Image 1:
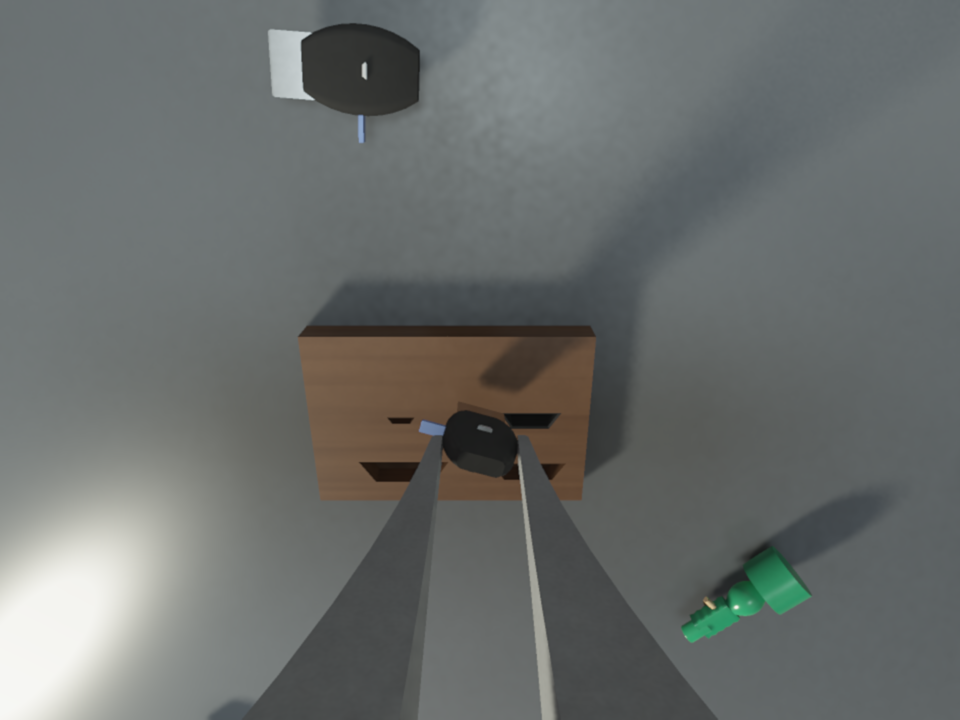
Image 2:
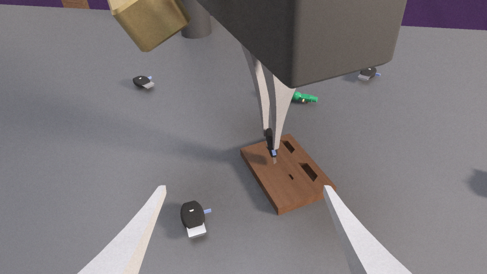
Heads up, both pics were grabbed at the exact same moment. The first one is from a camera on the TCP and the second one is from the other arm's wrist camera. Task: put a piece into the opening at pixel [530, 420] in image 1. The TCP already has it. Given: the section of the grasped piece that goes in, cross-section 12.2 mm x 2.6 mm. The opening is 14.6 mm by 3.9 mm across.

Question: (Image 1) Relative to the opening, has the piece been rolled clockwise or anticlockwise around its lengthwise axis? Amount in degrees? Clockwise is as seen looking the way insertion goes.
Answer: clockwise, 16.3°
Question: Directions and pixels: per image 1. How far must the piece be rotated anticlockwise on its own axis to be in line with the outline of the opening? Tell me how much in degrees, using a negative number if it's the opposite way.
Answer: 16.3
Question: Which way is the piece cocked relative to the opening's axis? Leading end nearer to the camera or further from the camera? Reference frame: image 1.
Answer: further
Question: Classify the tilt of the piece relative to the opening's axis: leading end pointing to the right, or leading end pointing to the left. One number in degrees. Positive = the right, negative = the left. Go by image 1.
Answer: -1.2
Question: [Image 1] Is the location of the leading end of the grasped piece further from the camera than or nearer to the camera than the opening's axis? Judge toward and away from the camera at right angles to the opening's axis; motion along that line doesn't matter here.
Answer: nearer
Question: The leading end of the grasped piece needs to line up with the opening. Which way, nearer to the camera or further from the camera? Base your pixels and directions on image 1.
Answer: further
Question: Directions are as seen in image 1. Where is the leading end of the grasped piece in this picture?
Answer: (479, 411)
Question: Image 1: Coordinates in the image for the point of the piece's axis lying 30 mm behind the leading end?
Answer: (480, 464)
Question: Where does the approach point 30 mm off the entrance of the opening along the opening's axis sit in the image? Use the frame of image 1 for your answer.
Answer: (541, 490)
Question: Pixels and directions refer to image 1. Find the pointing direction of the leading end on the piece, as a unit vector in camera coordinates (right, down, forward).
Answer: [-0.01, -0.27, 0.96]
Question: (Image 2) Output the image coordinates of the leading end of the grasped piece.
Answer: (274, 159)
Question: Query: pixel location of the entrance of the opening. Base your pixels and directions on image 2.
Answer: (272, 151)
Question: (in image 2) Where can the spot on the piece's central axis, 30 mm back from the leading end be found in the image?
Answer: (269, 132)
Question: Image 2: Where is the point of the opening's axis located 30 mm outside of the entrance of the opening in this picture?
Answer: (272, 123)
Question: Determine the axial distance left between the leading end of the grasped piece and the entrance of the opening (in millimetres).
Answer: 3.6 mm
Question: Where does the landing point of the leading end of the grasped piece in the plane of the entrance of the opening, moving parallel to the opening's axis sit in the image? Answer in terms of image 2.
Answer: (274, 162)
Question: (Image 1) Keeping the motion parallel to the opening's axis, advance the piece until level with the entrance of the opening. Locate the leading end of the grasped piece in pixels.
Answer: (479, 405)
